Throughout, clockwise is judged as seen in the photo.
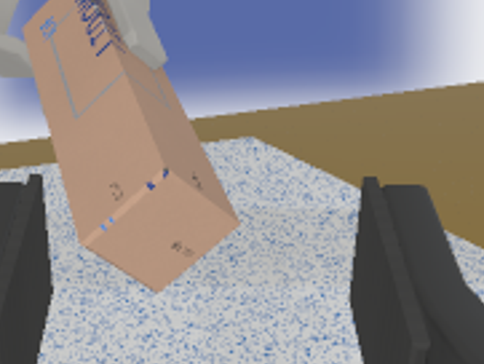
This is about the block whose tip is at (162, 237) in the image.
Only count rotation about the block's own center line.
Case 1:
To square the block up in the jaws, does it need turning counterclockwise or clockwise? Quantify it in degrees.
0 deg
